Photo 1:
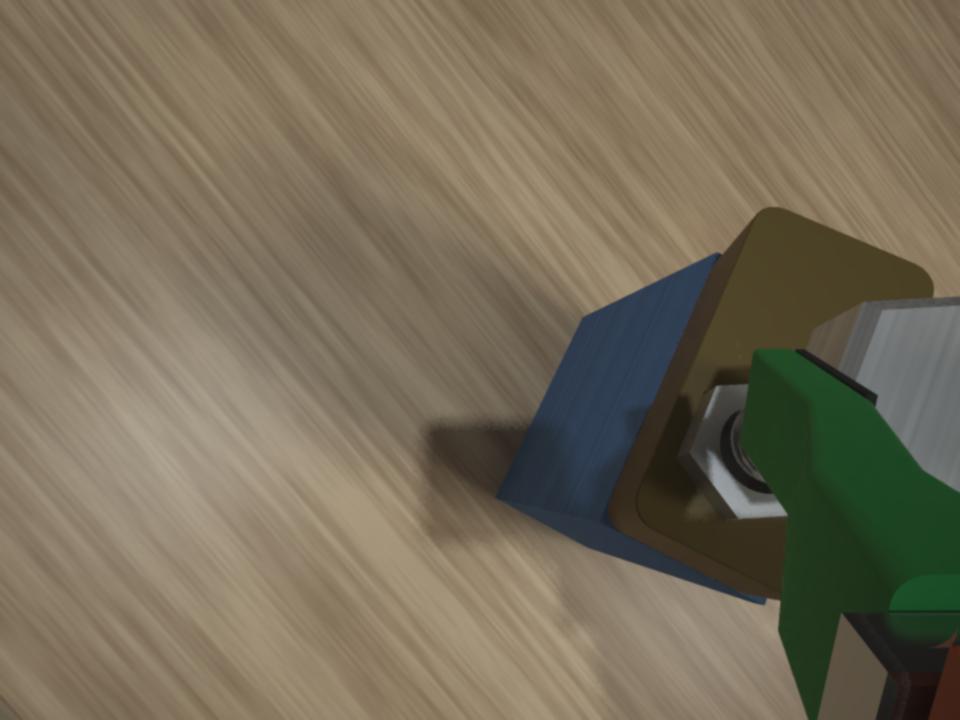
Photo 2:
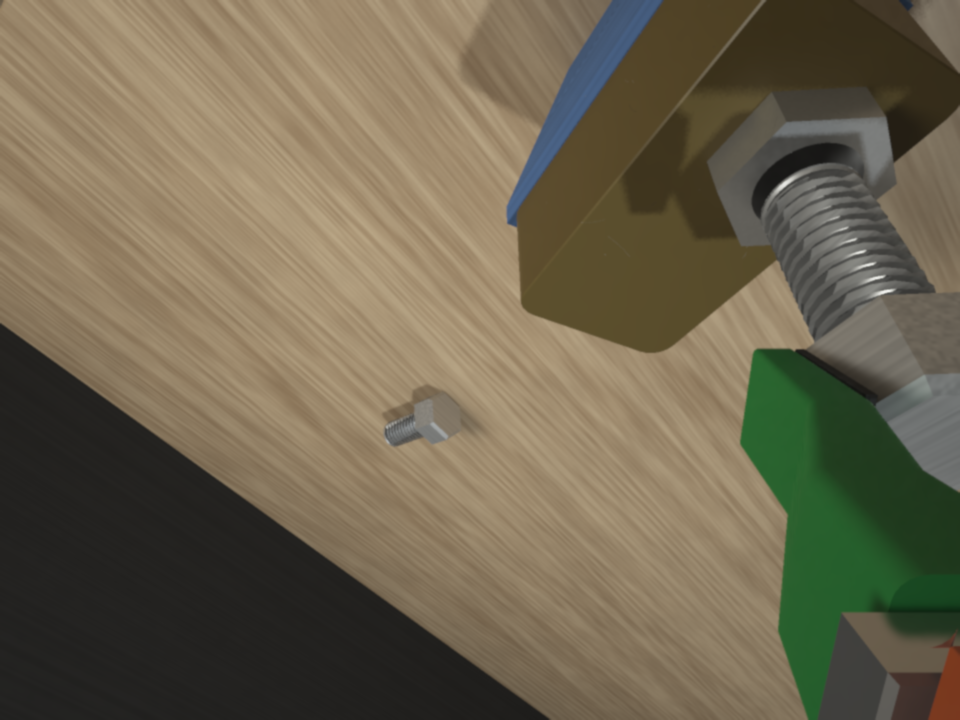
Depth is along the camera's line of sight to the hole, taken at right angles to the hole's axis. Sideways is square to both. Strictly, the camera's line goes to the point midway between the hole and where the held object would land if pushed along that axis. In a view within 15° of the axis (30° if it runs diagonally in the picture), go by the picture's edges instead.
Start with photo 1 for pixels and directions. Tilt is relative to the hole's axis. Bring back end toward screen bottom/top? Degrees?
Toward screen top, 3°

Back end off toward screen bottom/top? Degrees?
Toward screen bottom, 3°

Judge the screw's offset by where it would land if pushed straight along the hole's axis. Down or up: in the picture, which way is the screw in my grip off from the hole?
up
